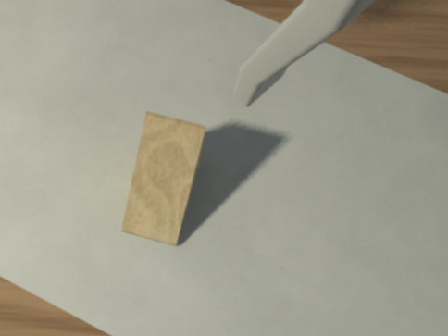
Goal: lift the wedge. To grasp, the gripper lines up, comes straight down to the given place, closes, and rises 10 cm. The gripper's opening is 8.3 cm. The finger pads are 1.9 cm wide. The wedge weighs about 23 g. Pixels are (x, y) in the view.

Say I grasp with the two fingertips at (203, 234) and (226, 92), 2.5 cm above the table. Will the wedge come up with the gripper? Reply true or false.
false
